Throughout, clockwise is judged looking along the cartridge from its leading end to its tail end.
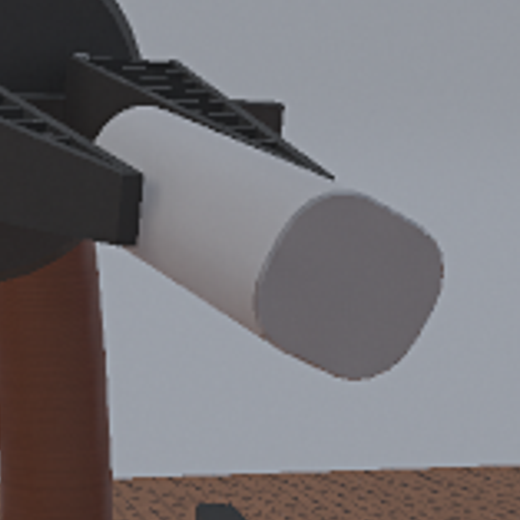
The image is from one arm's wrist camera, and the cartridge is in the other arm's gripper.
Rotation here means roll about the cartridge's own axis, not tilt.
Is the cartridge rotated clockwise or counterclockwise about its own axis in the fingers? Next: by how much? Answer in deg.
Clockwise, 24°
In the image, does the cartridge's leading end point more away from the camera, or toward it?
Toward
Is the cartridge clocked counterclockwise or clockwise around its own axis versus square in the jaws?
Clockwise
